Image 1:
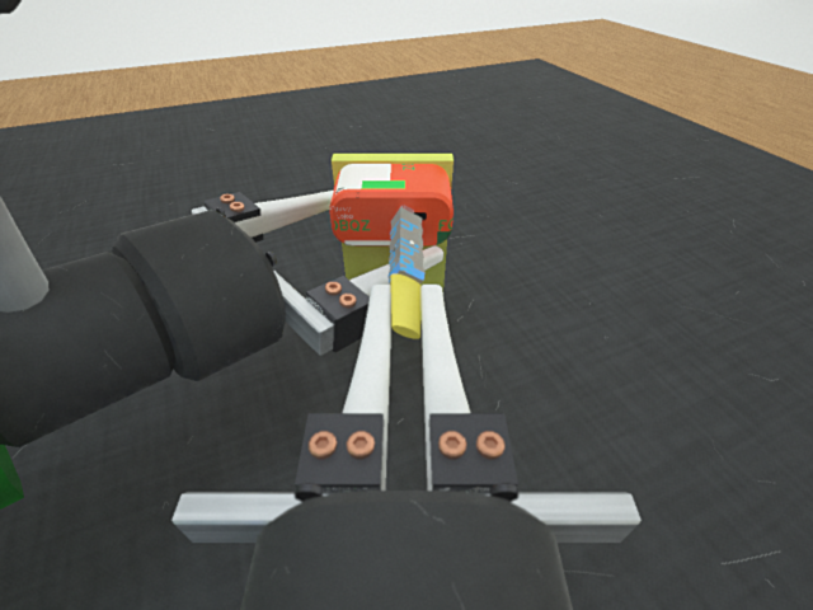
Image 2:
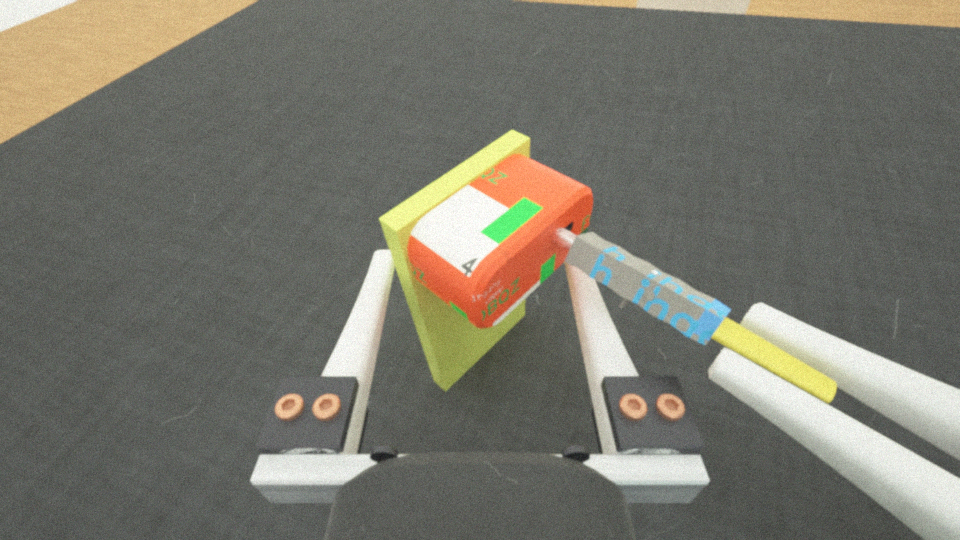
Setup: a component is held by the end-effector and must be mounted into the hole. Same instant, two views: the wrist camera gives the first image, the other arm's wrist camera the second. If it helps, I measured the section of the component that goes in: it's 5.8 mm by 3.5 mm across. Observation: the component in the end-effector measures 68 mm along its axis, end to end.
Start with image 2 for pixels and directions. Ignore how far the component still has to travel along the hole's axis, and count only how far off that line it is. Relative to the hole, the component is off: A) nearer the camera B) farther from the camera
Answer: A
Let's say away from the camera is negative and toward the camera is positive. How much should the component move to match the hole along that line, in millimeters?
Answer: -5.6 mm
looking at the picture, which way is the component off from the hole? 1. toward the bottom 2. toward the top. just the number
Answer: 1
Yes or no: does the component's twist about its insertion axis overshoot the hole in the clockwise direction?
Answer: Yes
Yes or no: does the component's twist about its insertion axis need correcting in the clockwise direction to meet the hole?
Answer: No
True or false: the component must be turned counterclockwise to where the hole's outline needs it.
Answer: True
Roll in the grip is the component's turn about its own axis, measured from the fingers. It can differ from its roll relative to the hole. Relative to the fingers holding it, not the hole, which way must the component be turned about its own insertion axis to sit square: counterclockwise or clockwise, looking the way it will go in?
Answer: Counterclockwise
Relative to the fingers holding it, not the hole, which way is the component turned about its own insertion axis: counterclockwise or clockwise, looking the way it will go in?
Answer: Clockwise
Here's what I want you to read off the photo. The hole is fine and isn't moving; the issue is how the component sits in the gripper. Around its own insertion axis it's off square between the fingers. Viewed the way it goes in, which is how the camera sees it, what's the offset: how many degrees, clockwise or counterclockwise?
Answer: 31 degrees clockwise
